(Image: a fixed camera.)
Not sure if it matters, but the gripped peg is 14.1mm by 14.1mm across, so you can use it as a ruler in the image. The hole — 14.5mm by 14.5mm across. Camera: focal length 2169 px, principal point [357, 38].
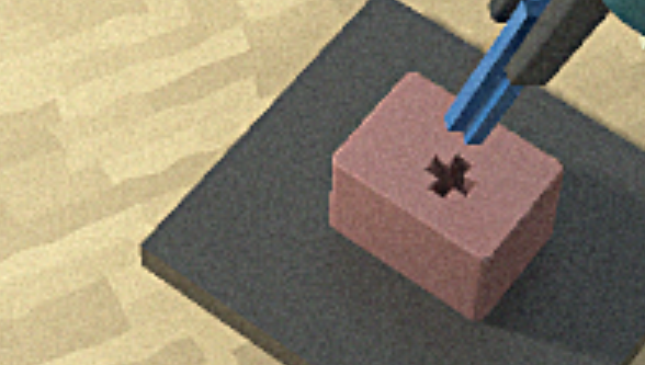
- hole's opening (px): [451, 175]
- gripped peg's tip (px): [468, 123]
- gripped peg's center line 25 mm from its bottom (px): [500, 77]
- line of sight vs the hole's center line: 32°
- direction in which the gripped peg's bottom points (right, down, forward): [-0.32, 0.54, 0.78]
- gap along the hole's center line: 21 mm
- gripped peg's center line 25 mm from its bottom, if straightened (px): [473, 75]
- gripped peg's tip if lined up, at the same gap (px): [456, 137]
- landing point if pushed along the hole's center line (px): [463, 162]

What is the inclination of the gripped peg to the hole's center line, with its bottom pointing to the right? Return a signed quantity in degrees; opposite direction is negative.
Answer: -17

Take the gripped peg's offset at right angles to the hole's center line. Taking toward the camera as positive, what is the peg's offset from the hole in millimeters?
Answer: -5 mm

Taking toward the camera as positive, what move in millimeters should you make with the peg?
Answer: 5 mm
